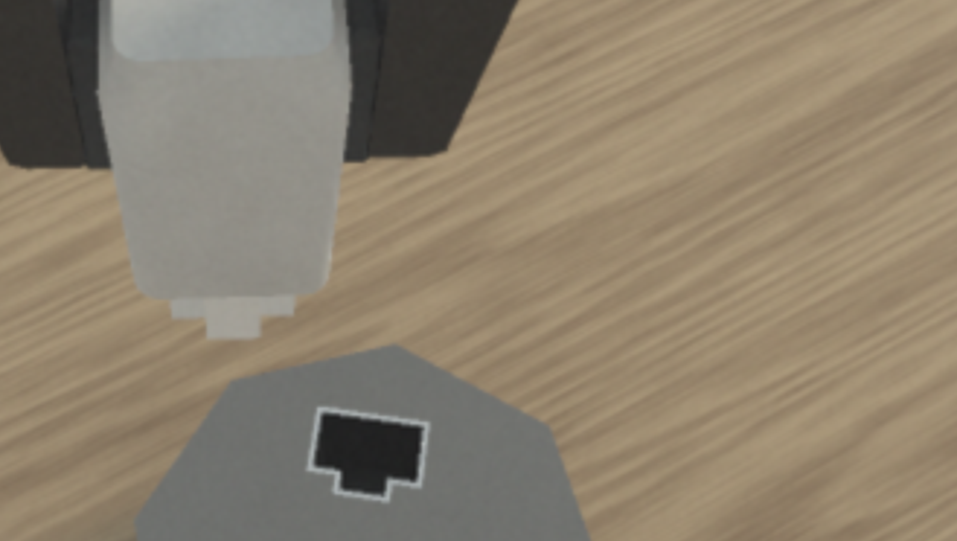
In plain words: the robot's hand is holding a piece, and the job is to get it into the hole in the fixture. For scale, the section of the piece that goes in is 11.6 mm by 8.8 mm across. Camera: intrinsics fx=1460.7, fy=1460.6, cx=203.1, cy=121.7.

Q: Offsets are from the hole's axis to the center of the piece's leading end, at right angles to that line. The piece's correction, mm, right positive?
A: 12.5 mm
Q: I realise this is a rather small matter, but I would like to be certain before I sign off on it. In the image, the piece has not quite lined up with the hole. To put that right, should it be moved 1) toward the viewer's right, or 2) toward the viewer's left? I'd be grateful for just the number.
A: 1
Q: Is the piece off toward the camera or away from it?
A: away
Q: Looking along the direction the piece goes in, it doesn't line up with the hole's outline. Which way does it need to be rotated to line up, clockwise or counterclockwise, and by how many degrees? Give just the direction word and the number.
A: clockwise 12
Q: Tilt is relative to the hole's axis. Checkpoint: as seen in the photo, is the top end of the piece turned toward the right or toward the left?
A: right
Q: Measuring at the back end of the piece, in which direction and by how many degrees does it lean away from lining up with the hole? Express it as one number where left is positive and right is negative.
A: -4°
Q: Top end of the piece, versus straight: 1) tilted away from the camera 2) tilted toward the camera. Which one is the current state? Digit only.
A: 2
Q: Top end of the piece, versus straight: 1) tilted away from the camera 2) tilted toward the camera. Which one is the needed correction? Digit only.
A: 1
